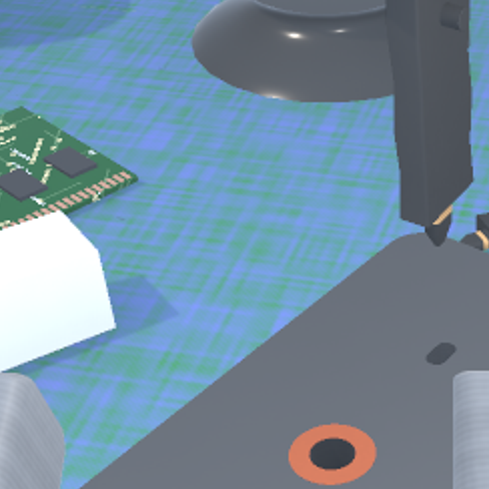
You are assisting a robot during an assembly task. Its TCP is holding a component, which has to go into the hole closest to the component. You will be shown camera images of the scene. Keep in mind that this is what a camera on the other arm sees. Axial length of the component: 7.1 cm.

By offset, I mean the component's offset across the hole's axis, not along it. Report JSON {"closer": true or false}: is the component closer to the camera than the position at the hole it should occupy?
{"closer": false}
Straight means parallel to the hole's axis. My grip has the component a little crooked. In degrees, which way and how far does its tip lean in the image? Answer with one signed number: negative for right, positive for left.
-2°
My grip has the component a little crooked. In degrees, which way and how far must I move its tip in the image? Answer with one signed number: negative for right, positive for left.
2°
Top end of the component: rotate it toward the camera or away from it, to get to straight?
Away
